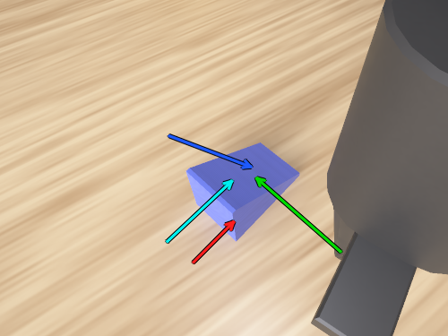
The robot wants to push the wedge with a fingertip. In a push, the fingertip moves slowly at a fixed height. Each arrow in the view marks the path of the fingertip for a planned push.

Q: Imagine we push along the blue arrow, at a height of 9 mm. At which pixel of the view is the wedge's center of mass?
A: (239, 187)

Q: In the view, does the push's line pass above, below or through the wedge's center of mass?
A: Above it

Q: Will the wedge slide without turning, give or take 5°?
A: No.
